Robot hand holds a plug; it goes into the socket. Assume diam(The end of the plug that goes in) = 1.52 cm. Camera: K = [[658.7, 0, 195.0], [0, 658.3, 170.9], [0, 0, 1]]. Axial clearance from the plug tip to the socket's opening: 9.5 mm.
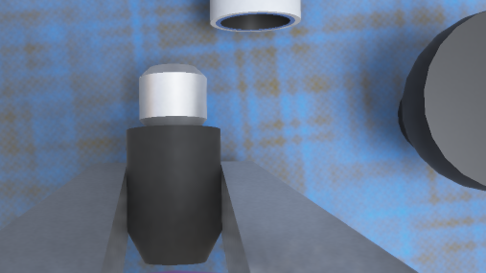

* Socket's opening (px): (255, 22)
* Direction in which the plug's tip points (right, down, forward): [-0.02, -1.00, 0.04]
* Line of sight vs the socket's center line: 77°
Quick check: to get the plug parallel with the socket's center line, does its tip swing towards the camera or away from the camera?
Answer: Towards
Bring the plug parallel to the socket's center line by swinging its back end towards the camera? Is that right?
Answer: No
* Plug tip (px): (172, 68)
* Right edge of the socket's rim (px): (290, 21)
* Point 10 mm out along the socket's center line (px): (255, 67)
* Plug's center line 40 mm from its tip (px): (175, 245)
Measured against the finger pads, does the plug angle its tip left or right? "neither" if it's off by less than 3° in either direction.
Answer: neither
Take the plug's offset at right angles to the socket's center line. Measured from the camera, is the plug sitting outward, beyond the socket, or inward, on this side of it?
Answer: Outward
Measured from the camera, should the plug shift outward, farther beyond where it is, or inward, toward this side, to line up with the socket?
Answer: Inward
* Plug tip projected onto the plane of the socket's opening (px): (171, 26)
